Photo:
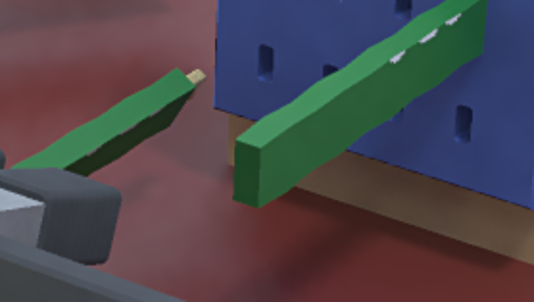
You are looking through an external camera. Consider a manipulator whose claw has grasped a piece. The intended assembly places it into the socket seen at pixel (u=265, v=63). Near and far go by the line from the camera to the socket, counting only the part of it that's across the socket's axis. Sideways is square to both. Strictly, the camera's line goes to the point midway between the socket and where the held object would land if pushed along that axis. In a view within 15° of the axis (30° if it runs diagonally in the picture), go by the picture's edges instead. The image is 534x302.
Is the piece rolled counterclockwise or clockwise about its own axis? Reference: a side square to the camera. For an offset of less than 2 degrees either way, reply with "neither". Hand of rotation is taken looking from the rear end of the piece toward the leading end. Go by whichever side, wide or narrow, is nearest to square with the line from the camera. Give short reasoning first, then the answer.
Across its leading end, its midline runs from [190, 79] to [200, 88]
Square to the camera, that would run from [191, 78] to [198, 89]
So it's rolled about 19° counterclockwise
Final answer: Counterclockwise
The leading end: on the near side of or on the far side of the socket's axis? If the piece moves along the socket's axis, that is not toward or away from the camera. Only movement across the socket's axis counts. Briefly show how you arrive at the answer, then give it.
Leading end at [195, 83], socket at [265, 63]
Gap along the axis ≈ 5.0 mm
Pushed straight in, it lands at [216, 70]
Its miss has a component of 45.2 px to the far side
Scale that way ≈ 6.07 px/mm
Offset = 45.2 / 6.07 = 7.4 mm
Final answer: Far side
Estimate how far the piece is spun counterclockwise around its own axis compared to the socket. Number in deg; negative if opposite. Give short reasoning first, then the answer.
Across its leading end, its midline runs from [190, 79] to [200, 88]
Matched to the socket, that would run from [189, 82] to [200, 85]
So it's rolled about 30° clockwise
Final answer: -30
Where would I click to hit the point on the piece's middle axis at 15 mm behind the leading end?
[128, 125]
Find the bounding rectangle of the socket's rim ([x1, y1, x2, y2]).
[257, 43, 274, 84]
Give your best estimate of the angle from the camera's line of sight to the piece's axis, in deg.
40 degrees
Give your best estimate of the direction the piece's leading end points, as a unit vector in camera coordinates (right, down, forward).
[0.51, -0.45, 0.73]
